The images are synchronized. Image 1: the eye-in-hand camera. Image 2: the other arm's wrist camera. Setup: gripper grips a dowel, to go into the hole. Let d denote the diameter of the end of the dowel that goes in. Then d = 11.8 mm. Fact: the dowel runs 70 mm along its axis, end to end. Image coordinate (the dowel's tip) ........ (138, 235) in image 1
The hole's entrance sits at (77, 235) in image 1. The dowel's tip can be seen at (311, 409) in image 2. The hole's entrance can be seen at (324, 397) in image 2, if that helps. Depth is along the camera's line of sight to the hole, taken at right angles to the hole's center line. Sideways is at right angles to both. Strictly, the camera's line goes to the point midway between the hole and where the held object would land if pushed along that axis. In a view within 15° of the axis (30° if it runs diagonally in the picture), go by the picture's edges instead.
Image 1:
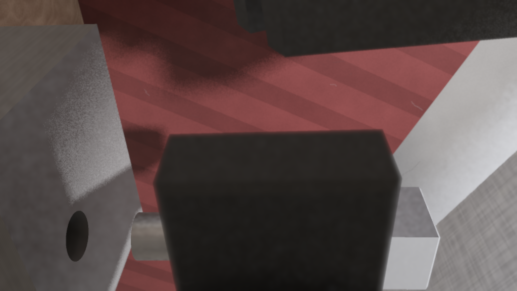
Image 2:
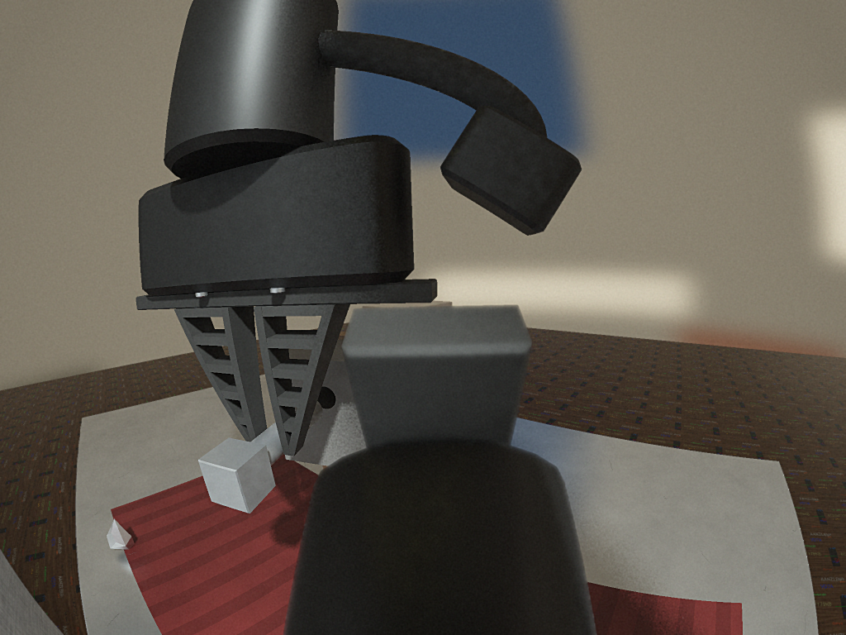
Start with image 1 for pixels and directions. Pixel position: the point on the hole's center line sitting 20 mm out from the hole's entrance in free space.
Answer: (156, 236)
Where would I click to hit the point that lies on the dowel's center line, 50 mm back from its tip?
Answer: (340, 236)
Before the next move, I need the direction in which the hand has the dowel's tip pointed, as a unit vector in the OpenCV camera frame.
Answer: [-1.00, 0.01, 0.06]
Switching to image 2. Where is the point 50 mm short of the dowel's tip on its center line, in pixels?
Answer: (254, 459)
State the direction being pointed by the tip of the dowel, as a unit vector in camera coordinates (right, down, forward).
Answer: [0.16, -0.15, 0.98]
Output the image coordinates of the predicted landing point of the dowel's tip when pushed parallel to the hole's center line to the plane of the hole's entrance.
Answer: (324, 397)
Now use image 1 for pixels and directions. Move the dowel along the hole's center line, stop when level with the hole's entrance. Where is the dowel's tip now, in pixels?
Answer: (77, 235)
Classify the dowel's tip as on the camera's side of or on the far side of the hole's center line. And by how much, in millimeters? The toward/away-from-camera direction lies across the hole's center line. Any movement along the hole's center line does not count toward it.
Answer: 0 mm
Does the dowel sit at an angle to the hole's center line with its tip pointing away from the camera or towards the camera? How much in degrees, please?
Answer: 0.0°
